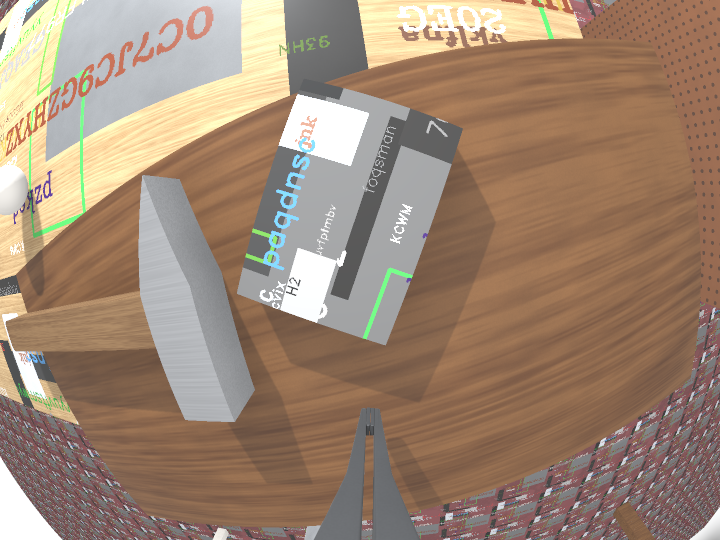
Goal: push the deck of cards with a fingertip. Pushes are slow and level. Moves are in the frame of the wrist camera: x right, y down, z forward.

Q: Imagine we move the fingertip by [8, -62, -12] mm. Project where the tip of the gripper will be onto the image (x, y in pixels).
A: [389, 293]

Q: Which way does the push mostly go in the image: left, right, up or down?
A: up

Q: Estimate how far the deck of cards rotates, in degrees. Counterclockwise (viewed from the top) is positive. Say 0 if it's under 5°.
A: 10

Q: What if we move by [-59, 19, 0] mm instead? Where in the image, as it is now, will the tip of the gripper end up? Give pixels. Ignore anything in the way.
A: [261, 438]
